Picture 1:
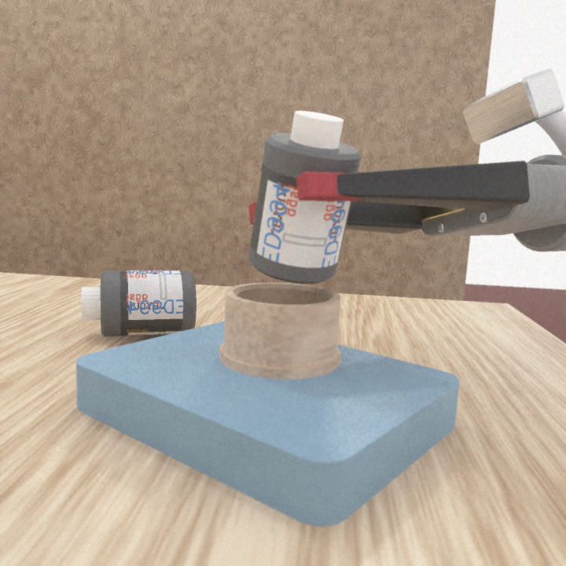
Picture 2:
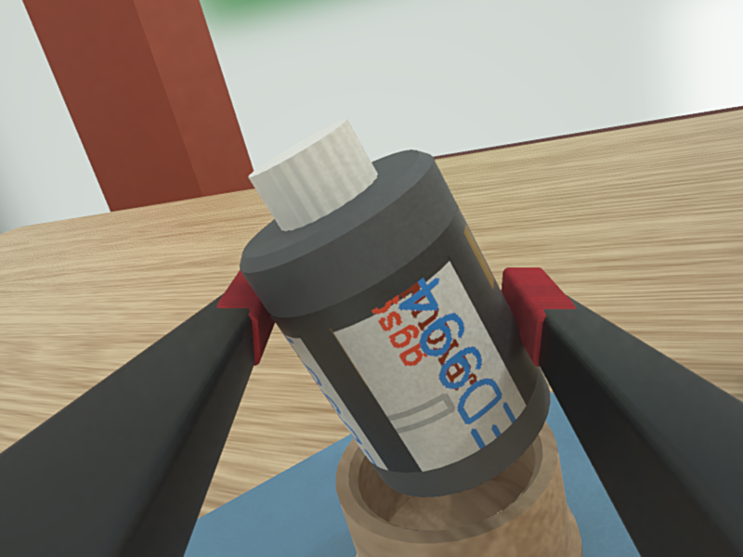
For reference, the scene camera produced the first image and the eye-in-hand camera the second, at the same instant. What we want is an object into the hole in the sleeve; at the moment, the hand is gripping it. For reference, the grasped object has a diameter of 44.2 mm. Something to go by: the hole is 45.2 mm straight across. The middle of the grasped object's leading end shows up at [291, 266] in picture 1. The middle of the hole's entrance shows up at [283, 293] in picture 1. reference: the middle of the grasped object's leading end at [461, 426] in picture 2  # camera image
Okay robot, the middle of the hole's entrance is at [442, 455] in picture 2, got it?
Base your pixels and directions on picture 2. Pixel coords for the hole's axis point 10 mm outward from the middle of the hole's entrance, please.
[434, 422]
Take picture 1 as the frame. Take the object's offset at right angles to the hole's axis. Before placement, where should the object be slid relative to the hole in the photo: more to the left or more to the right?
It should be slid more to the left.
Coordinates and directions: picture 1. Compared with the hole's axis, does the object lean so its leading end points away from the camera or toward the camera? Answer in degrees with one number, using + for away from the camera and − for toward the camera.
13
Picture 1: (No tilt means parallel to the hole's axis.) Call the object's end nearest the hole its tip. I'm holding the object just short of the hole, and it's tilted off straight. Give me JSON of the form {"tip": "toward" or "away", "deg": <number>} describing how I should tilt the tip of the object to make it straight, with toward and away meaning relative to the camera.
{"tip": "toward", "deg": 13}
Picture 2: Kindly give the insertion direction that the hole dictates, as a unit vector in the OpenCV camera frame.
[0.24, 0.91, 0.34]
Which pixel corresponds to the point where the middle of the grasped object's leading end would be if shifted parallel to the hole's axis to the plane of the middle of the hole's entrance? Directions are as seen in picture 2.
[471, 467]
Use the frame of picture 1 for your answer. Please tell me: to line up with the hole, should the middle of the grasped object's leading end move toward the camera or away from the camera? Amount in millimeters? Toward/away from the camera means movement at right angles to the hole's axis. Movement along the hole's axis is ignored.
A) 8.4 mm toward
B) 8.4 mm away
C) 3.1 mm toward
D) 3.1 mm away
A
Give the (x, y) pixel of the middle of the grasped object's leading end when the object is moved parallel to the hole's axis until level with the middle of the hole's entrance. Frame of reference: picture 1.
[290, 290]
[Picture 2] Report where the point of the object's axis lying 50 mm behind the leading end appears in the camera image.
[356, 248]
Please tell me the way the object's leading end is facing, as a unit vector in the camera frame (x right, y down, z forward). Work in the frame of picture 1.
[-0.16, 0.90, 0.40]
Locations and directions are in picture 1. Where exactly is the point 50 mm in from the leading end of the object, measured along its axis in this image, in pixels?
[309, 167]
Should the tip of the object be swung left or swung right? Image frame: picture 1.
It should be swung right.
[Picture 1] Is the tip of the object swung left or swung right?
It's swung left.
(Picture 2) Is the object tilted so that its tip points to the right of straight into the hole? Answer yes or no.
yes
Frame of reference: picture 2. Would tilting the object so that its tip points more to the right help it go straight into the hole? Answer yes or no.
no
